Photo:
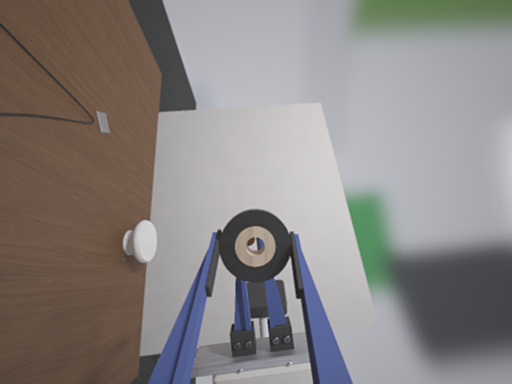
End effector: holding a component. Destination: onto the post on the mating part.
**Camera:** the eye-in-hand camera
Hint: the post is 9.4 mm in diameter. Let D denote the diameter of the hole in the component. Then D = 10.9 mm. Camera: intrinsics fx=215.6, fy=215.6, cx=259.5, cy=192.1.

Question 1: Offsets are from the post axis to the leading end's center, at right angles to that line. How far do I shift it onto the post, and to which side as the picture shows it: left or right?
4.9 mm to the left
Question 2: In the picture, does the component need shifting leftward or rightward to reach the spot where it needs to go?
It needs shifting leftward.
